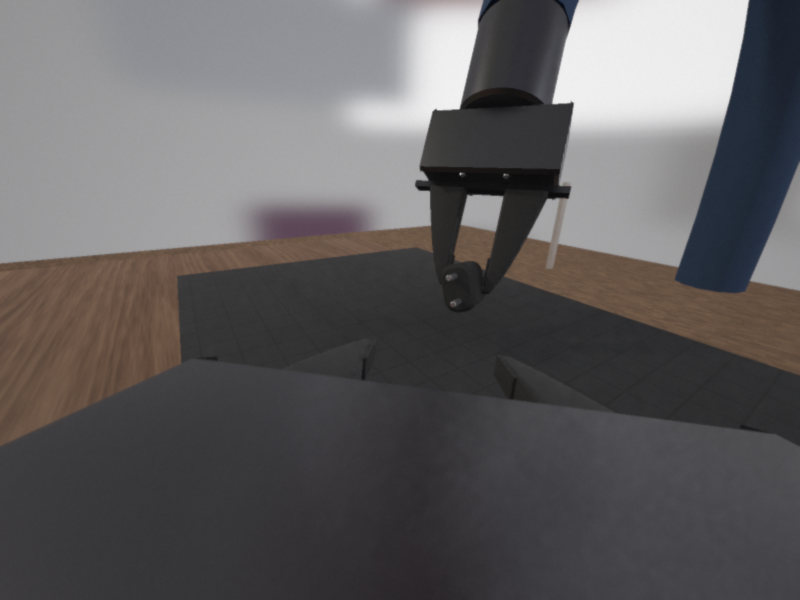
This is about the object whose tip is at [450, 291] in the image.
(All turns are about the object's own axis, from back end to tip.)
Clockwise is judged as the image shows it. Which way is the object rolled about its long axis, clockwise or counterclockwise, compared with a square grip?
Counterclockwise
